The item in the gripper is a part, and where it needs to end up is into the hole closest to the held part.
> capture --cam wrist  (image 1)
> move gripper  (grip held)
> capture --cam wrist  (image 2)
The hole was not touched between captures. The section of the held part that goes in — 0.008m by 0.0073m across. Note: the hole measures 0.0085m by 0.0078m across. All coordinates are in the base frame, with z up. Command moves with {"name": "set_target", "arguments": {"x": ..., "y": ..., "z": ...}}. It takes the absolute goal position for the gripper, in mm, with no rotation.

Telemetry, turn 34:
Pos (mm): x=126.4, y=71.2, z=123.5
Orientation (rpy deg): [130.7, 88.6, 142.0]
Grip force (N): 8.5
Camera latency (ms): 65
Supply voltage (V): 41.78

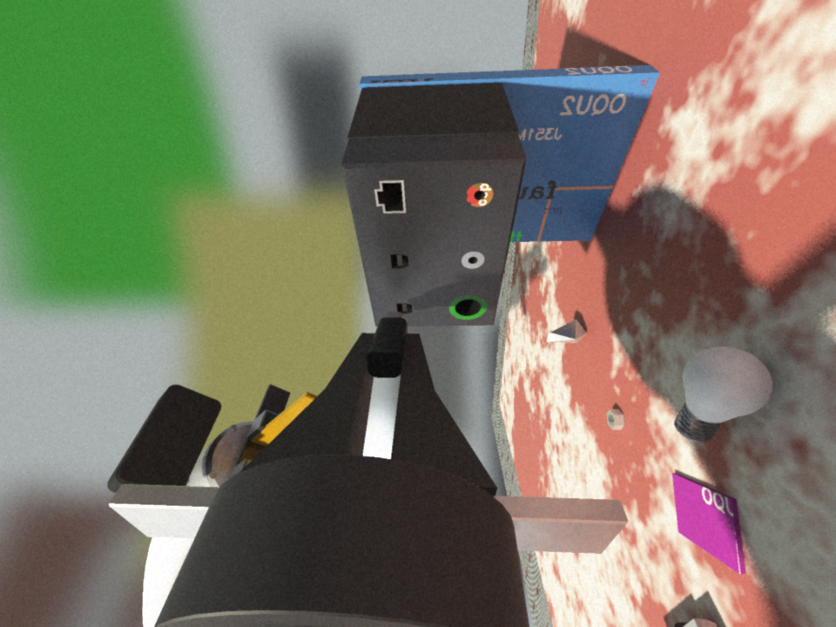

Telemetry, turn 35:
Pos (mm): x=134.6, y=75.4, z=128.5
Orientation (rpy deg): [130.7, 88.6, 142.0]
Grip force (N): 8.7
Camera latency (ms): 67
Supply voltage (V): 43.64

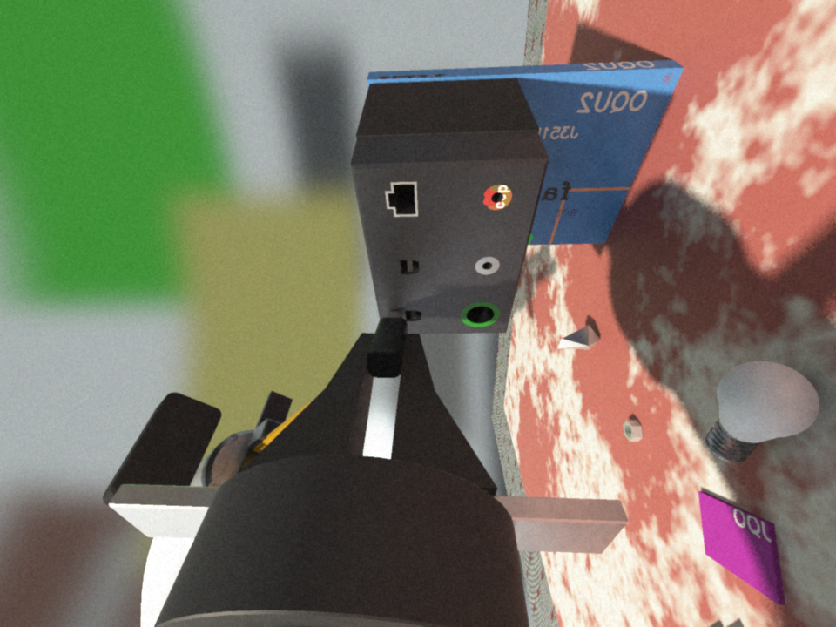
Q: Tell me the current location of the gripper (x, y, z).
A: x=134.6, y=75.4, z=128.5
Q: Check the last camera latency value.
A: 67 ms
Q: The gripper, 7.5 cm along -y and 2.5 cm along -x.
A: {"name": "set_target", "arguments": {"x": 109.6, "y": 0.4, "z": 128.5}}
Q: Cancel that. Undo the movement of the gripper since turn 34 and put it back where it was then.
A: {"name": "set_target", "arguments": {"x": 126.4, "y": 71.2, "z": 123.5}}
